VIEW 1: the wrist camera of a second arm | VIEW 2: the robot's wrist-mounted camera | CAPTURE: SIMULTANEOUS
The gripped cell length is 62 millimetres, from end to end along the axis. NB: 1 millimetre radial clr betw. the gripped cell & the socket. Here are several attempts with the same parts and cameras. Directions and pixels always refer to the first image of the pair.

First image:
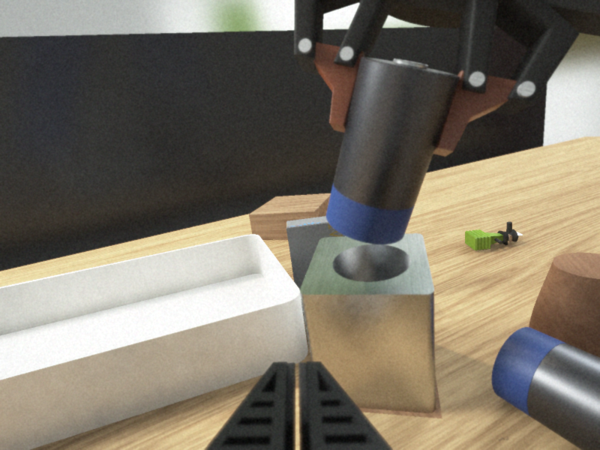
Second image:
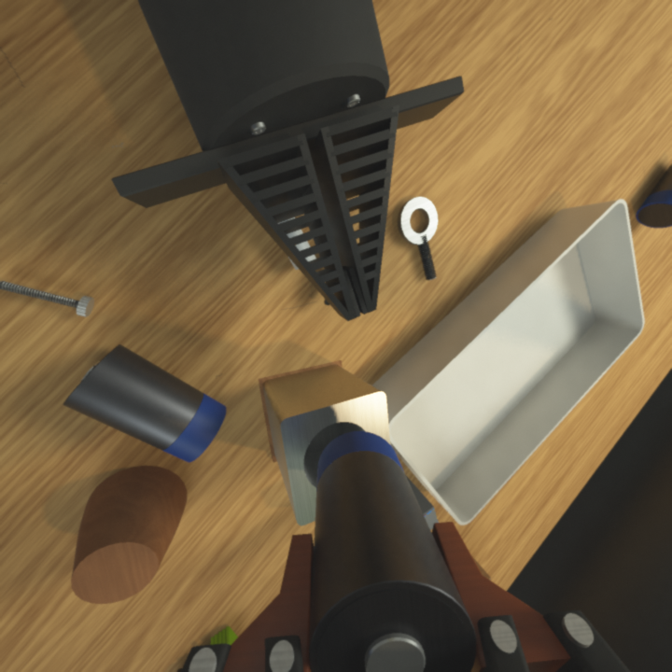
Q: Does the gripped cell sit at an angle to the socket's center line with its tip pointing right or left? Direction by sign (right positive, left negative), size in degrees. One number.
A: -19
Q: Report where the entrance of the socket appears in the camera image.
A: (370, 261)
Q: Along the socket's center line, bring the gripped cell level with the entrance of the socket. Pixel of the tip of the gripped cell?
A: (368, 268)
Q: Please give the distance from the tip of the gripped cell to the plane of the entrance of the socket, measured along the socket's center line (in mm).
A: 21.5 mm

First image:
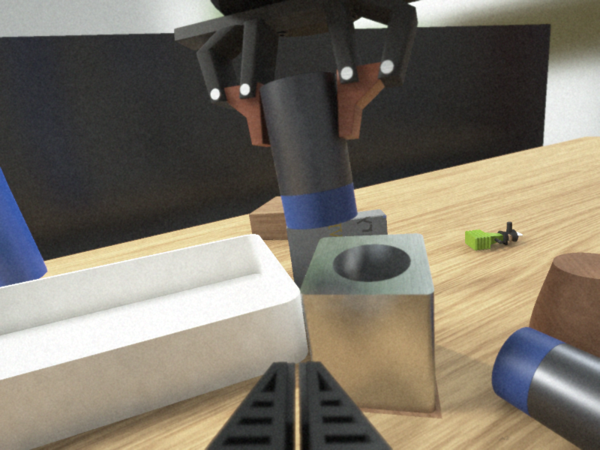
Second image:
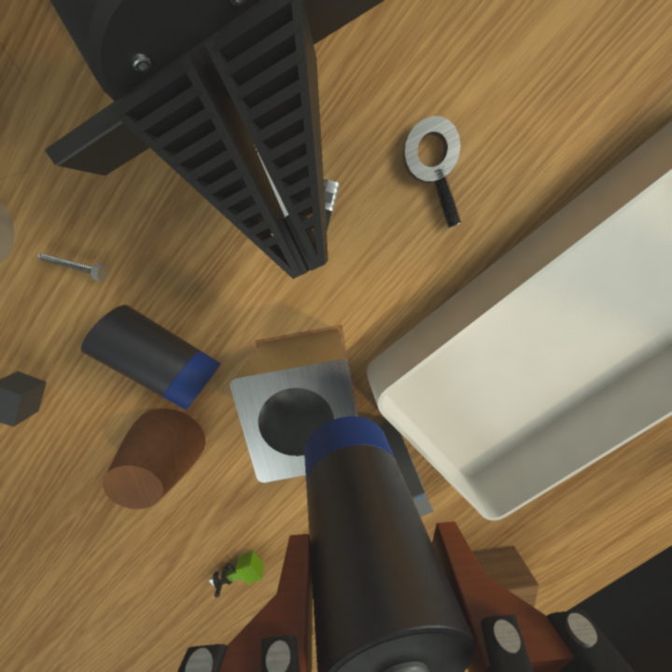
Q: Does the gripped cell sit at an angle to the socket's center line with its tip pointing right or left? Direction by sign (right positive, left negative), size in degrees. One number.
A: 3
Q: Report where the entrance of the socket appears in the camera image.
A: (370, 261)
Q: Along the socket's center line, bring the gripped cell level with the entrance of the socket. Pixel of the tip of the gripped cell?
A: (327, 258)
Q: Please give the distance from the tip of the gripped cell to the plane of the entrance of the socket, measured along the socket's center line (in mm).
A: 19.8 mm

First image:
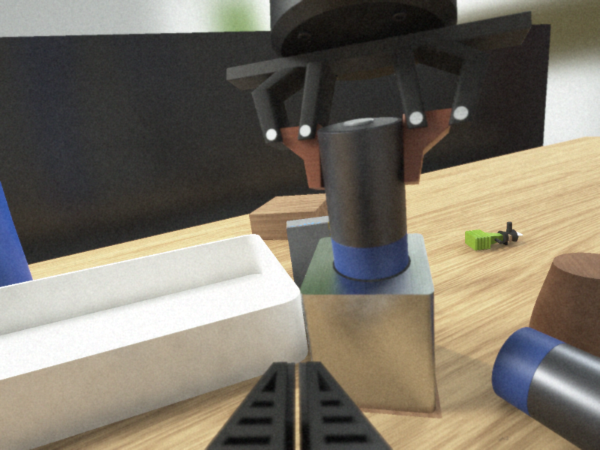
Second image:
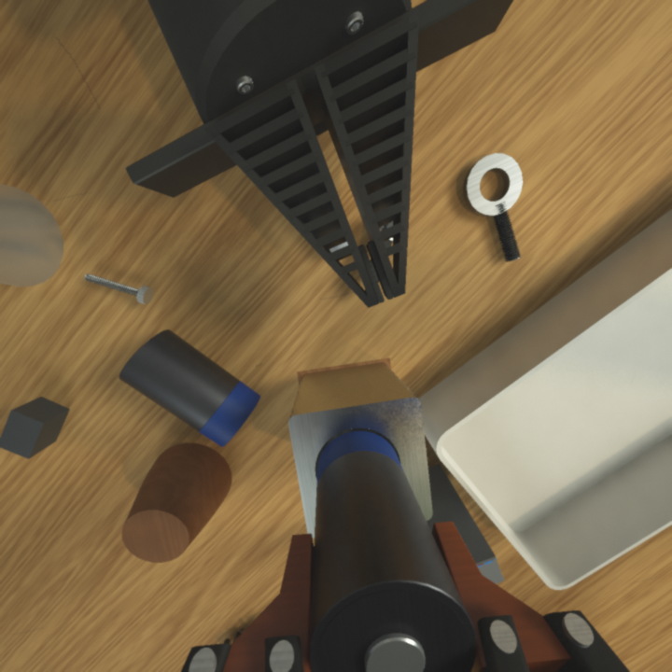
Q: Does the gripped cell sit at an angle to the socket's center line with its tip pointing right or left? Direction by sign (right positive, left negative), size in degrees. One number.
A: 0
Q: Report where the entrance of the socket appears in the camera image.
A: (370, 261)
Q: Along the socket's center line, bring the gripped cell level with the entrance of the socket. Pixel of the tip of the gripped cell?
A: (370, 261)
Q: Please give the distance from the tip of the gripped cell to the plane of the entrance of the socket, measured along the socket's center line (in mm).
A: 0.2 mm

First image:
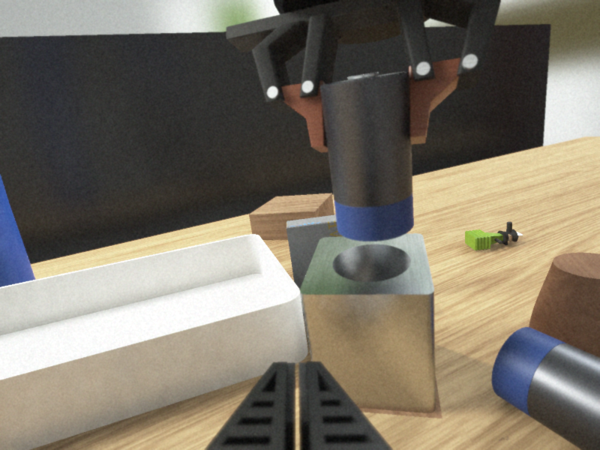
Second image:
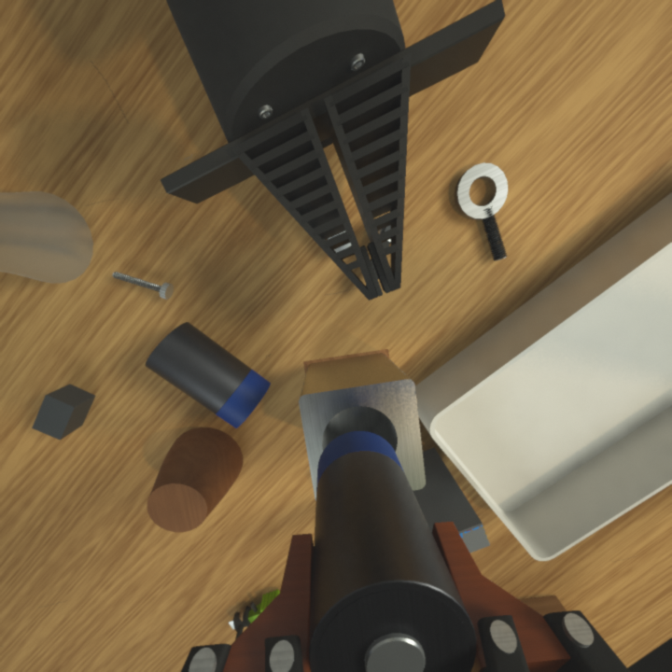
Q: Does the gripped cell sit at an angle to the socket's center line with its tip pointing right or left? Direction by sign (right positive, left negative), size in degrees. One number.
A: 0
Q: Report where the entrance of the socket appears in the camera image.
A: (370, 261)
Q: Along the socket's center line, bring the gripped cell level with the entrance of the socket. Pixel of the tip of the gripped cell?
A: (377, 258)
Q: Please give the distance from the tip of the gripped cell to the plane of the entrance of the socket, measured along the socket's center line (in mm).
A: 16.5 mm
